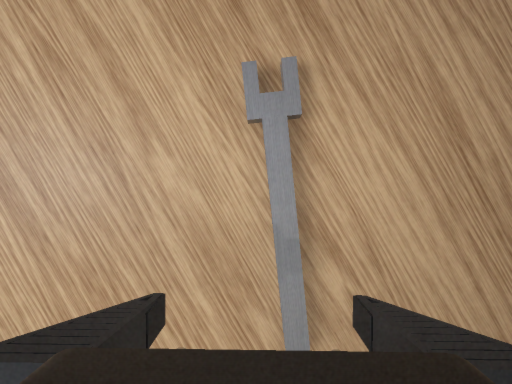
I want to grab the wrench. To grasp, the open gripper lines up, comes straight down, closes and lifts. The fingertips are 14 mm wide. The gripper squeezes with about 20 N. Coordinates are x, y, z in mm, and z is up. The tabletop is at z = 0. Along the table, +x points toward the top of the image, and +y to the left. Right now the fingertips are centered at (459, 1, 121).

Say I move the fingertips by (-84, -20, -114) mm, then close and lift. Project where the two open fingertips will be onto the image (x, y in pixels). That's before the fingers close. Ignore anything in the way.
(235, 334) and (325, 335)

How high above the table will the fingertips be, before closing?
6 mm

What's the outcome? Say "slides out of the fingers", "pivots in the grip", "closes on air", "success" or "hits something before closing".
pivots in the grip

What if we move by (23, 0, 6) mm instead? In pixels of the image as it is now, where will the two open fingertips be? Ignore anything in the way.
(159, 263) and (359, 264)

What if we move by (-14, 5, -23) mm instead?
(172, 311) and (326, 313)
